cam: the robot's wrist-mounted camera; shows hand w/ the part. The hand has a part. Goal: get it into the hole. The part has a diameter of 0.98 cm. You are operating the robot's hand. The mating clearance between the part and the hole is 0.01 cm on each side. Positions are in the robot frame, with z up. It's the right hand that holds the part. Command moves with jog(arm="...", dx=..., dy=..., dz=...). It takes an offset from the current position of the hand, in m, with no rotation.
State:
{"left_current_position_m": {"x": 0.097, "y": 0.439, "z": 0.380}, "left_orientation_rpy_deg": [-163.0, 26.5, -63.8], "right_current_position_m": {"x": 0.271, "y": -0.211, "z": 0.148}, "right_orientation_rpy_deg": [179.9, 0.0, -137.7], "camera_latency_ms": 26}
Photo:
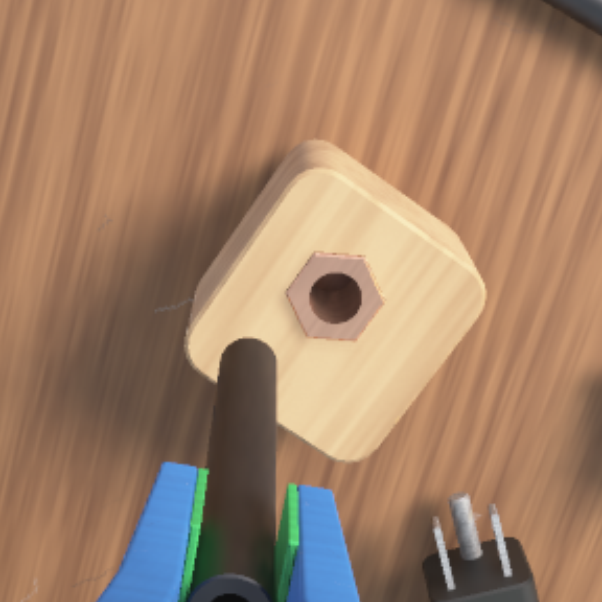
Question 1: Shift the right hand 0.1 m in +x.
jog(arm="right", dx=0.100, dy=0.000, dz=0.000)
